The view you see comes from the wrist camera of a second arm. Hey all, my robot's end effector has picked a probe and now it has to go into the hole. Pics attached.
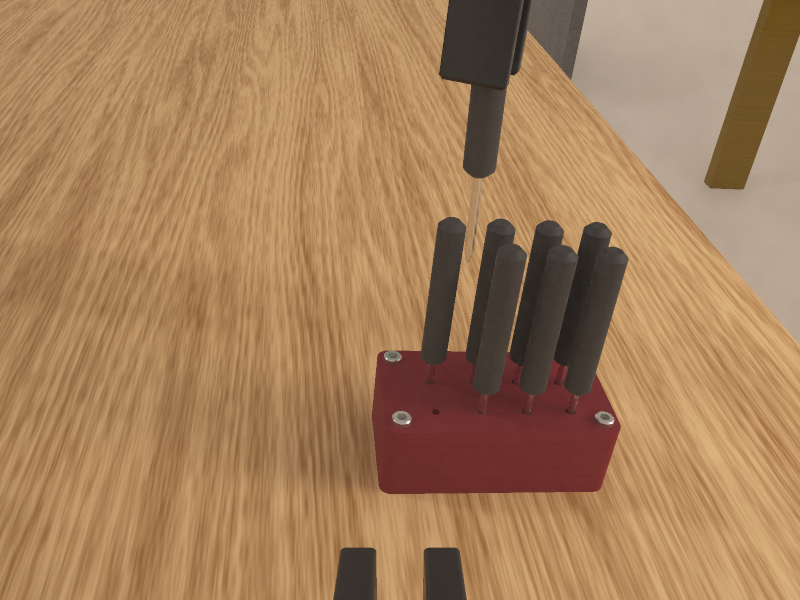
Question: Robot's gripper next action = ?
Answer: Tilt the probe's rear end 5.9° to the far side, pivoting on its tip. Shift the probe 2.7 mm left. Then guide it straight in.
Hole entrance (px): (435, 411)
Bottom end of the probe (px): (467, 263)
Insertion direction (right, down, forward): [-0.09, 0.83, 0.55]
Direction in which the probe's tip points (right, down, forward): [-0.04, 0.78, 0.63]
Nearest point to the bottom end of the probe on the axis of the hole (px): (458, 261)
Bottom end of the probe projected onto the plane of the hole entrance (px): (443, 413)
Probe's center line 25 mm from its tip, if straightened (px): (479, 186)
